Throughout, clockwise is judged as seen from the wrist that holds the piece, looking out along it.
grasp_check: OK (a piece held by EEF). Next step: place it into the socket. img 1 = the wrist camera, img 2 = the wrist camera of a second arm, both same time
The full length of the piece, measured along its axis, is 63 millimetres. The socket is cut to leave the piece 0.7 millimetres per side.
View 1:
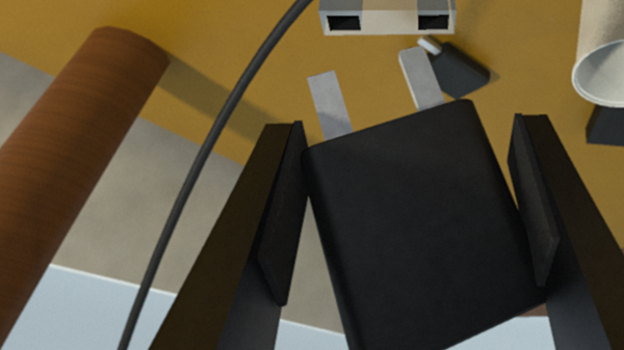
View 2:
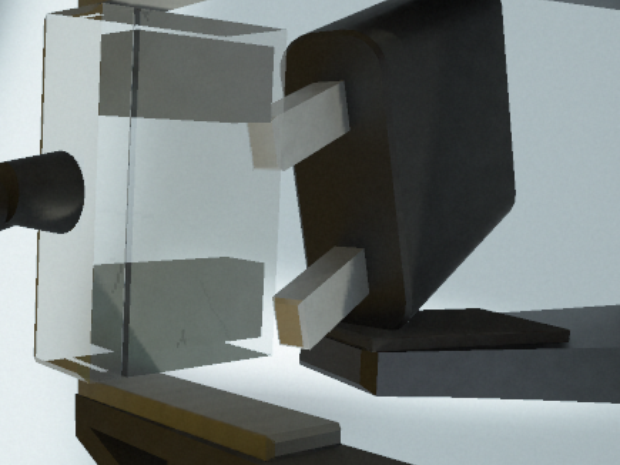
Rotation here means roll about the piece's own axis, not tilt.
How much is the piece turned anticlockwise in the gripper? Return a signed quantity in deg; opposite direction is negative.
-2

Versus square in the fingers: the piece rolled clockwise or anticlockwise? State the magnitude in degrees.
2° clockwise

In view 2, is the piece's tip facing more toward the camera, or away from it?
toward
